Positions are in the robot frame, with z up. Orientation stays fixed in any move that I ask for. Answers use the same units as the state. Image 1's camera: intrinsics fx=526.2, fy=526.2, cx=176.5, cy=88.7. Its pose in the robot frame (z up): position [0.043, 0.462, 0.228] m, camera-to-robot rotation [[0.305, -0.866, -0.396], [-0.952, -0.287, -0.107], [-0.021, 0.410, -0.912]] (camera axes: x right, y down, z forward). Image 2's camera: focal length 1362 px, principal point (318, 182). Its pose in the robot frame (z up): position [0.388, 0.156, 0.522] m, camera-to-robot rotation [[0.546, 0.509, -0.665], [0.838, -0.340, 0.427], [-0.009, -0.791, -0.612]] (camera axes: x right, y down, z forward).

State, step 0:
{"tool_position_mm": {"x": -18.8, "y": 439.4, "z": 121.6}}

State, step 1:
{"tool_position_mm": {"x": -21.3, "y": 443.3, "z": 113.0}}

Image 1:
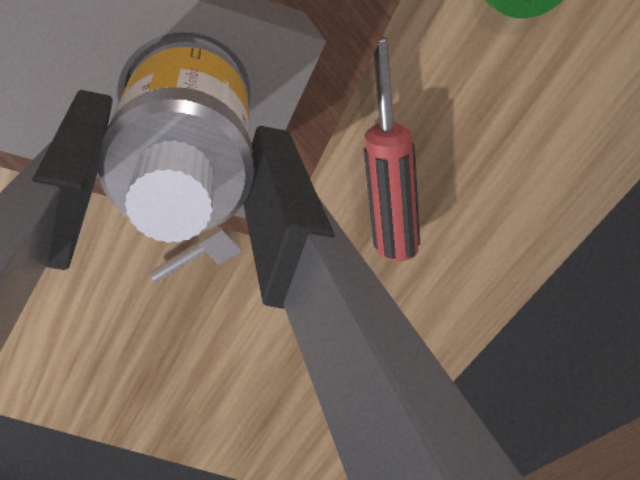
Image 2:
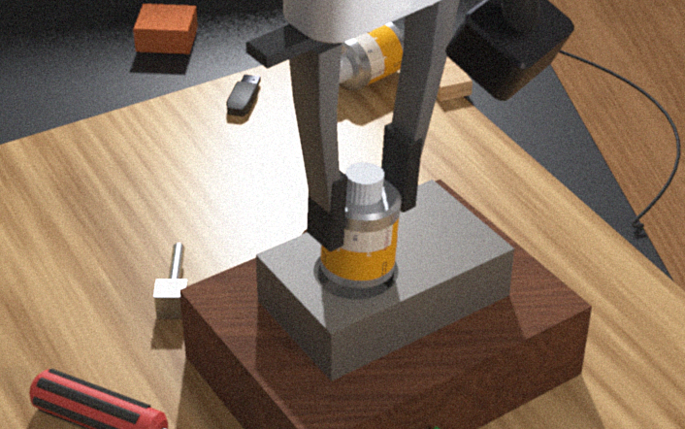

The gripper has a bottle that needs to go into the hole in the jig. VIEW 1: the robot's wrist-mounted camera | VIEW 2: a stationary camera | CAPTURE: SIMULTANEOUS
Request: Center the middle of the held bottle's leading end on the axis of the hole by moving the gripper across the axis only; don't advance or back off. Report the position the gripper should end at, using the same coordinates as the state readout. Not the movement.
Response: {"x": -23.0, "y": 443.9, "z": 113.0}
